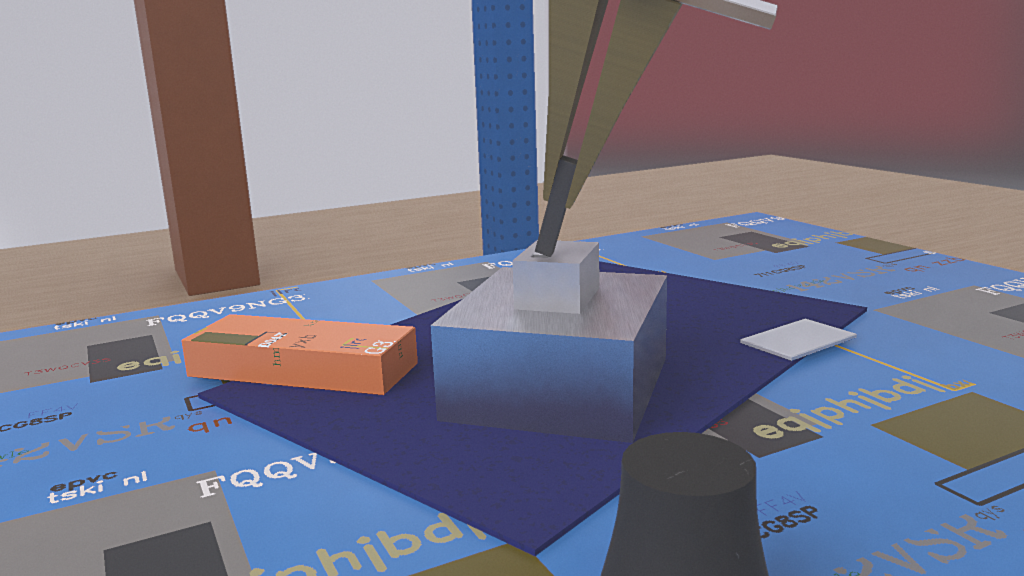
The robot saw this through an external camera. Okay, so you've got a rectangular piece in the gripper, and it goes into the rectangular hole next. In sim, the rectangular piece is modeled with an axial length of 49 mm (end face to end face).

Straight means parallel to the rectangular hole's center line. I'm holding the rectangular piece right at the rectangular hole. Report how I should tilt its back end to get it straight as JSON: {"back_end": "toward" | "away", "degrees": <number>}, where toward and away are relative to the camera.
{"back_end": "away", "degrees": 15}
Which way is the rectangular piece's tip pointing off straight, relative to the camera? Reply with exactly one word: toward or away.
away
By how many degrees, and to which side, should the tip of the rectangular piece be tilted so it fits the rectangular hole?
15° to the right
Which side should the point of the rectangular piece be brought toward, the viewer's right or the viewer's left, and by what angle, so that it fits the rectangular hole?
The viewer's right, 15°
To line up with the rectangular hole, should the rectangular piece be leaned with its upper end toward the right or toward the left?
Its upper end should be leaned toward the left.
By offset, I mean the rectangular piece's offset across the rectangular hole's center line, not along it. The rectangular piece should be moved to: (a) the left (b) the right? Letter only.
a
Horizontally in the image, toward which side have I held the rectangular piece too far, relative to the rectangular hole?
The right.
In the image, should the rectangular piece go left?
Yes
